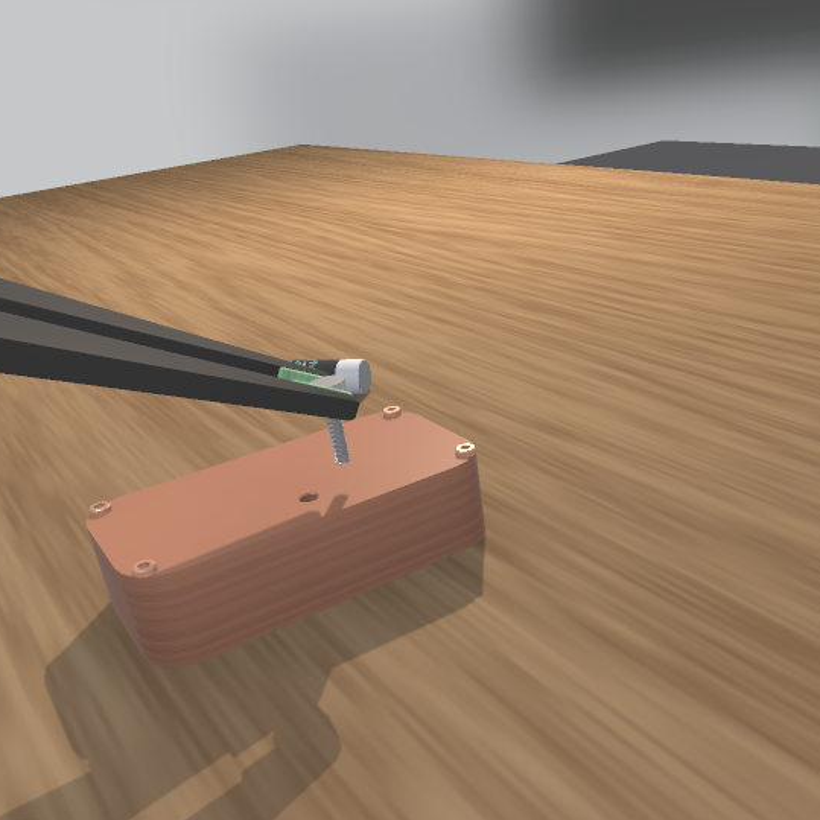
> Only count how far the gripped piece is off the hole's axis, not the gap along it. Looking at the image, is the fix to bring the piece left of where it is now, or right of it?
The fix is to bring it left.
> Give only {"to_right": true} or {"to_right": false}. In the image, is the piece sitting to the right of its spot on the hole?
{"to_right": true}
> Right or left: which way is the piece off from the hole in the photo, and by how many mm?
Right, 10.7 mm
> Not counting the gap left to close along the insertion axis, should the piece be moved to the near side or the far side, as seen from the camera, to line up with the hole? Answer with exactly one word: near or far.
near
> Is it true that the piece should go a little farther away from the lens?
No
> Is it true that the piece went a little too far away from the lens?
Yes
